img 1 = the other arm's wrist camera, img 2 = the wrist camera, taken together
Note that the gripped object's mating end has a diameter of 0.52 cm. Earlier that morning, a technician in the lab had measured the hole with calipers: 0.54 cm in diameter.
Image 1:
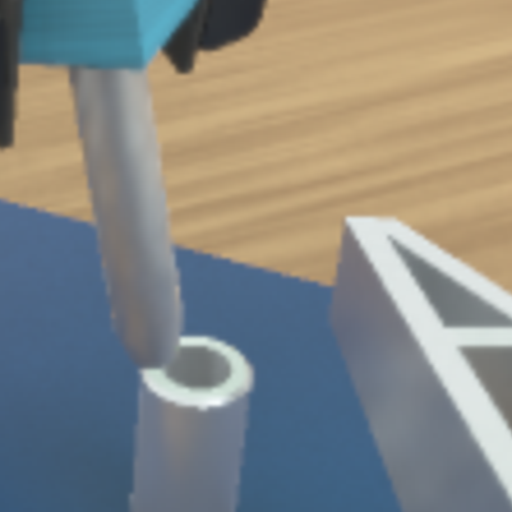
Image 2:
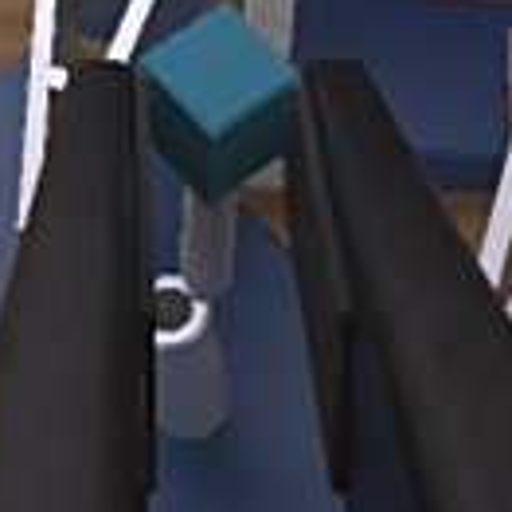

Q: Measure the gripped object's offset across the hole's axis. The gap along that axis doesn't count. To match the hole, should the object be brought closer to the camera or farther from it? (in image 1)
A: Farther
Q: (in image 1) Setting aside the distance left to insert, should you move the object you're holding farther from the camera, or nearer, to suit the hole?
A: Farther
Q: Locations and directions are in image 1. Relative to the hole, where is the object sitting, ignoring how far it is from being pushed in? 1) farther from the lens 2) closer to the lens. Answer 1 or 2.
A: 2
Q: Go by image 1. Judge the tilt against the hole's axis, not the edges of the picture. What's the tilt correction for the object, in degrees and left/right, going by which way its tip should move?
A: 10° left
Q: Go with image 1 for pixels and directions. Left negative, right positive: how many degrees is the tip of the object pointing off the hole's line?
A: 10°
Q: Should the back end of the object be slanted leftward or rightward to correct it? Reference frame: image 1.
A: It should be slanted rightward.
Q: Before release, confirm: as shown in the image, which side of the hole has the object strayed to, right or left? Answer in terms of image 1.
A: Left
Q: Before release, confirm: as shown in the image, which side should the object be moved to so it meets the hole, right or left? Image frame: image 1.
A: Right
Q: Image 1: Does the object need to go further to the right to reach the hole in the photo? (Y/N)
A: Y
